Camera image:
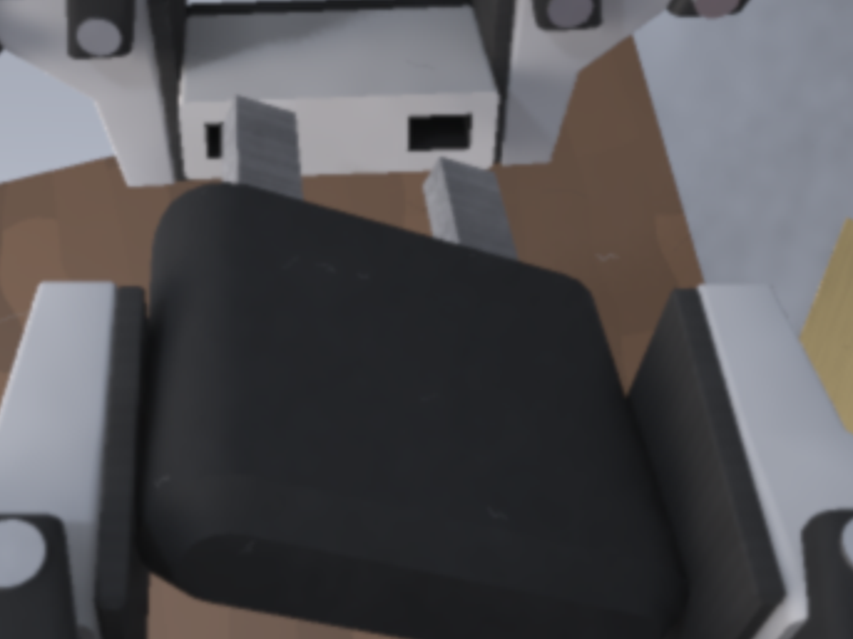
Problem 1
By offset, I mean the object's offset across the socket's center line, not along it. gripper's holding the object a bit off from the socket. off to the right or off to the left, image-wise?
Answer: to the right

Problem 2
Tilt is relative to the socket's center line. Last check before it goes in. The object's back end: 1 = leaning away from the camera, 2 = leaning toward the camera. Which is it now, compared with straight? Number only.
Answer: 1

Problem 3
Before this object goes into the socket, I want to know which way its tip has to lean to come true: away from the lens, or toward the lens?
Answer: Away from the lens

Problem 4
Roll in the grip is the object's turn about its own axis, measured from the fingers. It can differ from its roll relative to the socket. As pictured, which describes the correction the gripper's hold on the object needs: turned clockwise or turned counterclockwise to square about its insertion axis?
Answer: It needs to be turned counterclockwise.

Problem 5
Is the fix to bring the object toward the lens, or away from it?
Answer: Away from the lens, 4.3 mm.

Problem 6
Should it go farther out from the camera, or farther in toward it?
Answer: Farther out from the camera, 4.3 mm.

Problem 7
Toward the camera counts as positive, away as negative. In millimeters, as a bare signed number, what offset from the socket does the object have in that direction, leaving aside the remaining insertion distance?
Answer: 4.3

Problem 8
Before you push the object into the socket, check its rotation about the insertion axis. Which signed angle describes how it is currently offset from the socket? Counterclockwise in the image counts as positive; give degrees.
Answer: -22.7°
